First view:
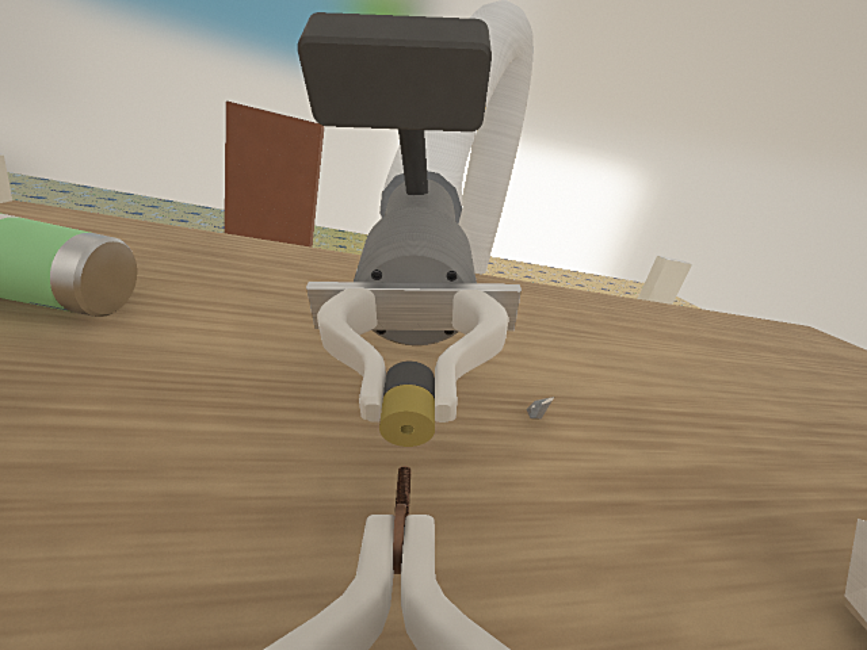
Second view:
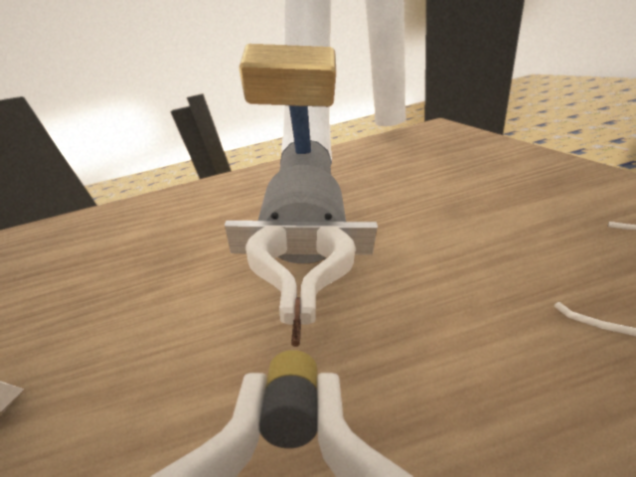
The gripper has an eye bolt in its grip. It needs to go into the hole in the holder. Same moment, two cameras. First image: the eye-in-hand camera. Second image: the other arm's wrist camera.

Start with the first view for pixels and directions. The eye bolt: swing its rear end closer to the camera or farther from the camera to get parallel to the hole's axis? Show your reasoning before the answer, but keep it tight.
If it were straight, the eye bolt would be seen about 57° from end-on
It's seen about 54° from end-on
Its rear end leans 57 - 54 = 3° closer to the camera, so its tip points farther from the camera
So: Farther

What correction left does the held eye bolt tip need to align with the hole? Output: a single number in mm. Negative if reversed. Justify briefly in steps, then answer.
Tip at [404, 469], hole at [407, 429]
Gap along the axis ≈ 14.7 mm
Pushed straight in, it lands at [407, 429]
Its miss has a component of 0.0 px right
Scale that way ≈ 3.03 px/mm
Offset = 0.0 / 3.03 = 0.0 mm
So: 0.0
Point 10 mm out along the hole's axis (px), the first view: [405, 456]
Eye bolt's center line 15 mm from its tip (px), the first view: [401, 517]
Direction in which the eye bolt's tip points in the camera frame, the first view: [0.00, -0.55, 0.83]
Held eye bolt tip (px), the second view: [295, 343]
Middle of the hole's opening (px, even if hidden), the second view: [293, 369]
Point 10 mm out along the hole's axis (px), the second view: [294, 351]
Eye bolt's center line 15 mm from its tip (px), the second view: [297, 320]
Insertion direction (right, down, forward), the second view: [0.02, 0.34, -0.94]
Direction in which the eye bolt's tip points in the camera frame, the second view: [0.02, 0.40, -0.92]
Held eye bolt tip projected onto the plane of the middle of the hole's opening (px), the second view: [293, 369]
